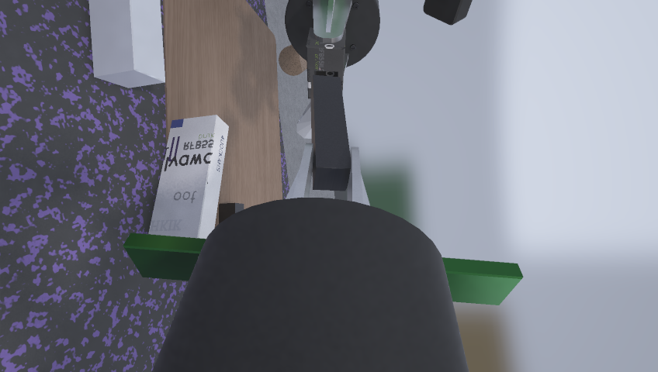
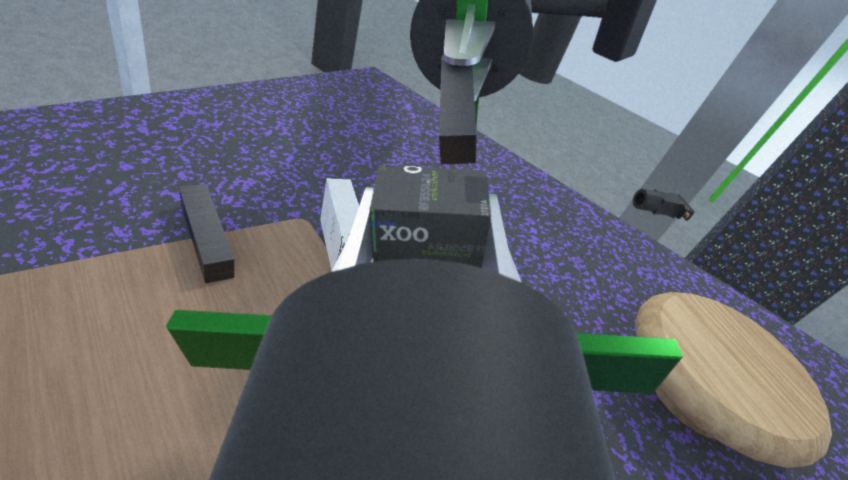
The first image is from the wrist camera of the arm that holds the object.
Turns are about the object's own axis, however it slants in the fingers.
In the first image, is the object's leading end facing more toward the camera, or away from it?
away

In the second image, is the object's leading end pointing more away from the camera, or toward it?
toward

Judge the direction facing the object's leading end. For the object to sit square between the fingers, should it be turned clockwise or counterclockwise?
clockwise

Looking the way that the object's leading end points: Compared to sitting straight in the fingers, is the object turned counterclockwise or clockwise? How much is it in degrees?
clockwise, 4°
